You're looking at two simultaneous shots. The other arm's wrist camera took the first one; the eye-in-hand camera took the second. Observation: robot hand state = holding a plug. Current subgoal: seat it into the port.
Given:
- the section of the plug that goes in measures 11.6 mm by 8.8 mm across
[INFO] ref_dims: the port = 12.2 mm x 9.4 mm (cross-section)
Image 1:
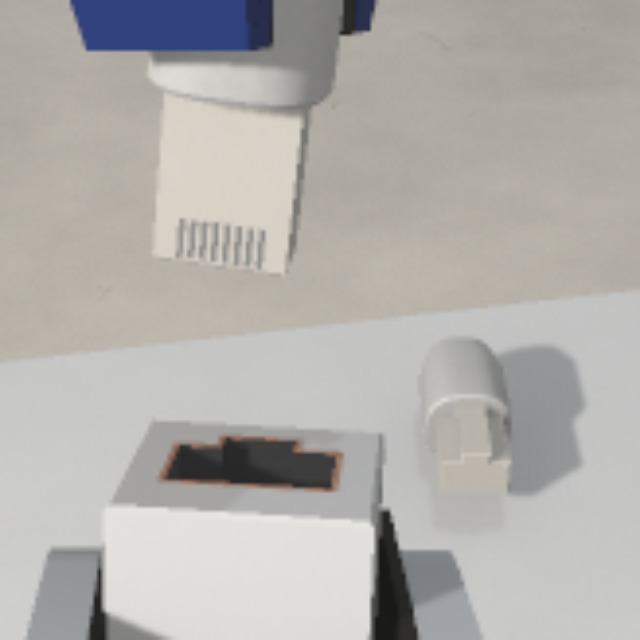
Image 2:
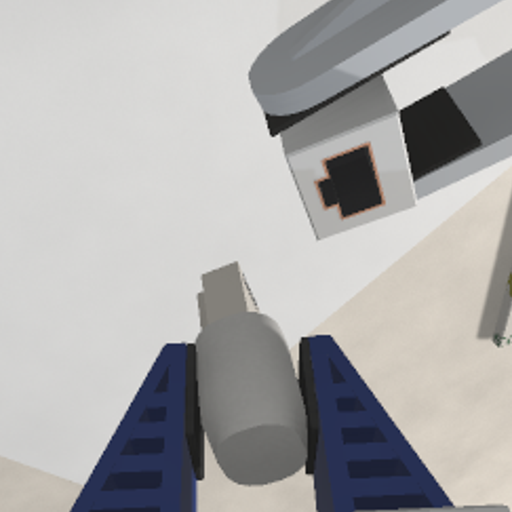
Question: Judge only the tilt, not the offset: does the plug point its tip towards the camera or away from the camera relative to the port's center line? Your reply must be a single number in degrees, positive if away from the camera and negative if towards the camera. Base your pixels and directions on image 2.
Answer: 6
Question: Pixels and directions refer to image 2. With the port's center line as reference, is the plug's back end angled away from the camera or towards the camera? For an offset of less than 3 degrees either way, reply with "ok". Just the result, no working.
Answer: Towards
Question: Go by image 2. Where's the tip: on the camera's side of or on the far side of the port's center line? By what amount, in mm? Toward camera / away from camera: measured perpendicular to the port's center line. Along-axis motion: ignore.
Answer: Far side, 10 mm
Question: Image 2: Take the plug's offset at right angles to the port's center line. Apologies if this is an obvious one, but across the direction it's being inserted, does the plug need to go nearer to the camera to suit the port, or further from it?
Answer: nearer
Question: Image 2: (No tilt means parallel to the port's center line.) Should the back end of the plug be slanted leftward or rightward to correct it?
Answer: It should be slanted leftward.
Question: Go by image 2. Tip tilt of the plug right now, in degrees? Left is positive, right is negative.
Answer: +5°
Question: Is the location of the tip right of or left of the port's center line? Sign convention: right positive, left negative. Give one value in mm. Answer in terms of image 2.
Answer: -24
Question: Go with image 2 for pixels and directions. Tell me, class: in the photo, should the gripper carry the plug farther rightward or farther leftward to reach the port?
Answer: It should carry it farther rightward.
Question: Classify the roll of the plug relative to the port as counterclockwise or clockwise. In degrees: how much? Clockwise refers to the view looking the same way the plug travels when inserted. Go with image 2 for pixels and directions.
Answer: Clockwise, 2 degrees
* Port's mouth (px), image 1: (252, 466)
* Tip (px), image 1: (224, 255)
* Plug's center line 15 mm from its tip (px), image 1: (240, 86)
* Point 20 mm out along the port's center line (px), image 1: (257, 202)
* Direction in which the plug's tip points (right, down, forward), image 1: [-0.08, 0.89, 0.45]
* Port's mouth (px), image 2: (354, 183)
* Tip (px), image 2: (231, 292)
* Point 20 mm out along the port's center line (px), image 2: (379, 262)
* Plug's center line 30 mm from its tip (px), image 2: (255, 420)
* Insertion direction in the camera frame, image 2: [-0.06, -0.77, 0.63]
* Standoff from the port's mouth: 10 mm
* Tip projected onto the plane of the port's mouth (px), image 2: (228, 255)
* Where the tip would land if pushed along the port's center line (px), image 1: (223, 360)
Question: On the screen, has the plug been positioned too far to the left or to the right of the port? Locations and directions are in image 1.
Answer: It has been positioned too far to the left.
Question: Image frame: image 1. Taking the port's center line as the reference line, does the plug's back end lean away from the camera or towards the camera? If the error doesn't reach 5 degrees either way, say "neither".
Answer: Towards
